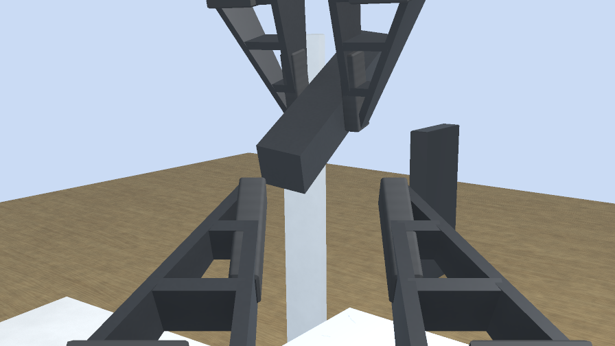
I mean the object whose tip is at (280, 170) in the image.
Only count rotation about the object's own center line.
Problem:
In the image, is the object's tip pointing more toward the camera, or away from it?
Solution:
Toward

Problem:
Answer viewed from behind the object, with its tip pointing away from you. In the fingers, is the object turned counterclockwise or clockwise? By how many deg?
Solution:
9 deg counterclockwise
